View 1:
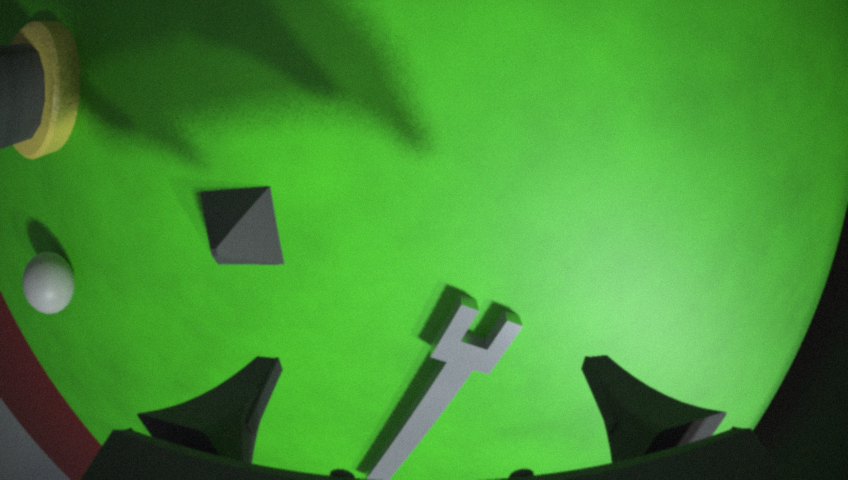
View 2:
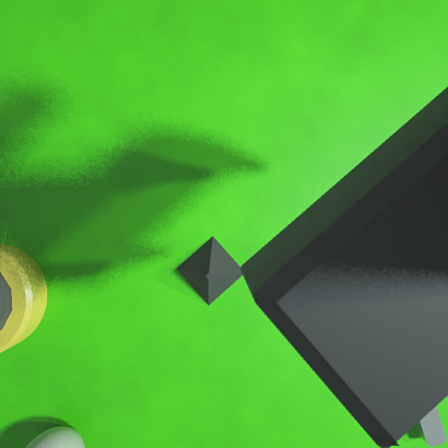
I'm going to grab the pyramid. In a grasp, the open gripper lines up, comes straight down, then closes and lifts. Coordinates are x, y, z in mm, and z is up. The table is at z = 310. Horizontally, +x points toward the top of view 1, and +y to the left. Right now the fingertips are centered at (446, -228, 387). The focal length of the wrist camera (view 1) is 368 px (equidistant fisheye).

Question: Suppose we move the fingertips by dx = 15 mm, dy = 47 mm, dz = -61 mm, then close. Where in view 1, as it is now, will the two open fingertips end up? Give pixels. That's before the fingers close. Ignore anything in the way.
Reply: (231, 243) and (437, 242)

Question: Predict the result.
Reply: A finger hits the pyramid on the way in.
